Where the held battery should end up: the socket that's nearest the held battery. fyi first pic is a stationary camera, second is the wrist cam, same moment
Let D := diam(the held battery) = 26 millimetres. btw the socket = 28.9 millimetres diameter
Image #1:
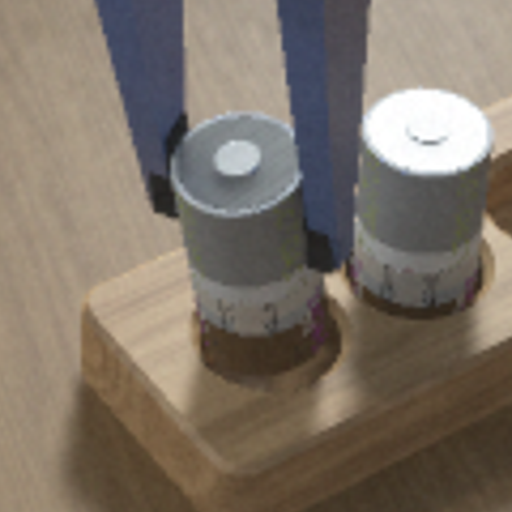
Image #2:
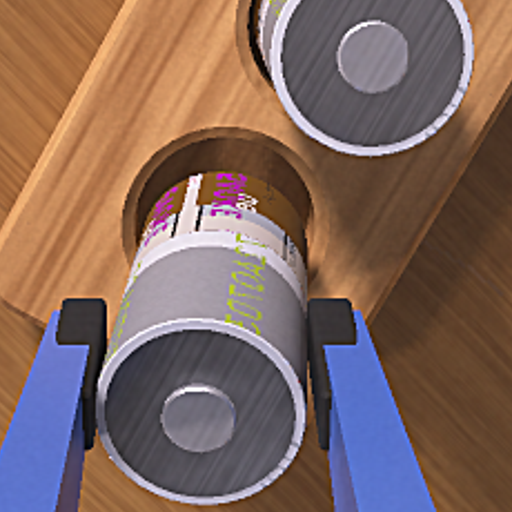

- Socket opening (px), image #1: x=270, y=331
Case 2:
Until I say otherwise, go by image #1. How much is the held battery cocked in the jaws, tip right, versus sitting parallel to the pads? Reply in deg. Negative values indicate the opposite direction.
4
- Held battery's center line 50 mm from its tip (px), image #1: x=238, y=162
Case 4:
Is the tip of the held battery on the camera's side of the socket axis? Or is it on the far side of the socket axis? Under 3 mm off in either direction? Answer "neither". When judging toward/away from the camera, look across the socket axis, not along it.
neither
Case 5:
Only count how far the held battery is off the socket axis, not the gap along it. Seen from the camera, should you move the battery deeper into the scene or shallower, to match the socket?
Deeper
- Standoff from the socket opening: 3.7 mm
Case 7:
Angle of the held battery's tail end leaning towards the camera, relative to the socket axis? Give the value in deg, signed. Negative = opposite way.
6
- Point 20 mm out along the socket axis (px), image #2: x=228, y=263
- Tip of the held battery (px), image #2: x=224, y=248
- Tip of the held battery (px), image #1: x=265, y=325
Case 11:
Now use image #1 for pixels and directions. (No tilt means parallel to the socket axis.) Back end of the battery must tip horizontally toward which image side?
Right
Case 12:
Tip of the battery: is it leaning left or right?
Right.
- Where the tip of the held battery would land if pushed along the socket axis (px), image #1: x=265, y=338
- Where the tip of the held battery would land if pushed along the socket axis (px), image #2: x=223, y=242
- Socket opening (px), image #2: x=225, y=228
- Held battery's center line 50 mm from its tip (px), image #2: x=199, y=415
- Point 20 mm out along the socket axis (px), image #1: x=274, y=261
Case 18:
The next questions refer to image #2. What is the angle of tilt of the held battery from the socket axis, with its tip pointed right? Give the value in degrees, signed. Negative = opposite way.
5
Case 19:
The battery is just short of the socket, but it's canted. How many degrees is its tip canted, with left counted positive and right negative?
-5°
